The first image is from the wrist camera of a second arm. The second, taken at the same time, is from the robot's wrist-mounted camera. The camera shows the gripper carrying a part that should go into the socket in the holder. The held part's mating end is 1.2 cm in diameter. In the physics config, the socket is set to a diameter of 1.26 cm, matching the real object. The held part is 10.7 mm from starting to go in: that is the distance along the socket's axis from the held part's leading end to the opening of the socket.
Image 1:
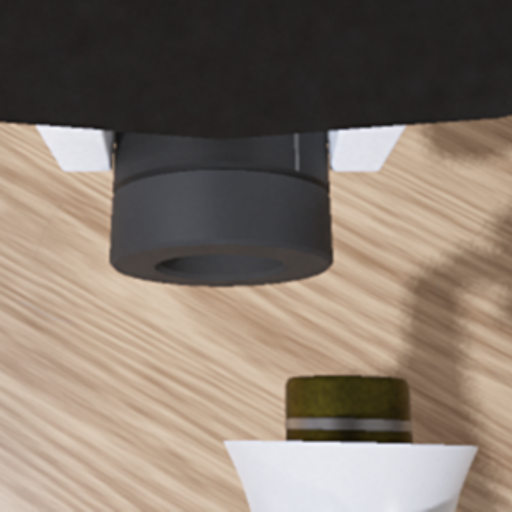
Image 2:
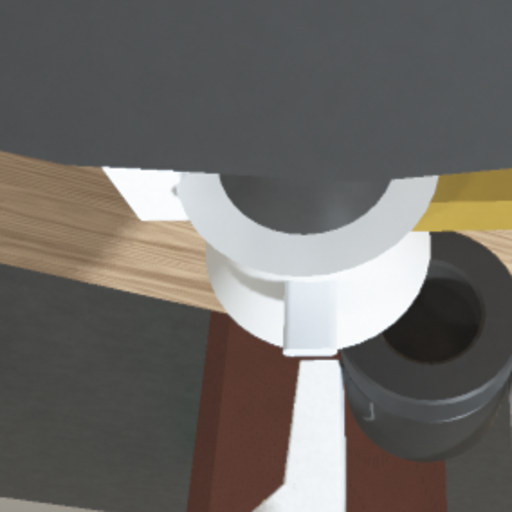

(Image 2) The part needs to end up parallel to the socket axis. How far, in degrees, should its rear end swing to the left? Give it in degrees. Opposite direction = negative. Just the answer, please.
1

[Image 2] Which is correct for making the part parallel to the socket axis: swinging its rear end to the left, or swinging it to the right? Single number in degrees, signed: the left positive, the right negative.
1

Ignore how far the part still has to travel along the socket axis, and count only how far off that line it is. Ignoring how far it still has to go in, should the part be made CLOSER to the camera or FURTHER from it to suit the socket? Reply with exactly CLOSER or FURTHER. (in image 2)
CLOSER
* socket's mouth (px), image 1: (221, 268)
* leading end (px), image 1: (346, 379)
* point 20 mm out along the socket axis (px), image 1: (221, 483)
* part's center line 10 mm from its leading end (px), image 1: (350, 491)
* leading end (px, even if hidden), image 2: (320, 266)
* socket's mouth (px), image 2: (428, 310)
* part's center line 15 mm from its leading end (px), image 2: (312, 200)
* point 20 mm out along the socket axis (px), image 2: (433, 233)
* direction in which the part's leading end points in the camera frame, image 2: [0.04, 0.52, 0.85]
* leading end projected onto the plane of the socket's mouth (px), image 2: (326, 304)
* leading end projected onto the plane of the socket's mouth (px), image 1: (340, 270)

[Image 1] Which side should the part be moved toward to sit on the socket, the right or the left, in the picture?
left

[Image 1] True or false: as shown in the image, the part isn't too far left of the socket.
True

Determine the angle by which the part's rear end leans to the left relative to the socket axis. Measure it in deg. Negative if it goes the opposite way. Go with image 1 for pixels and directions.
1
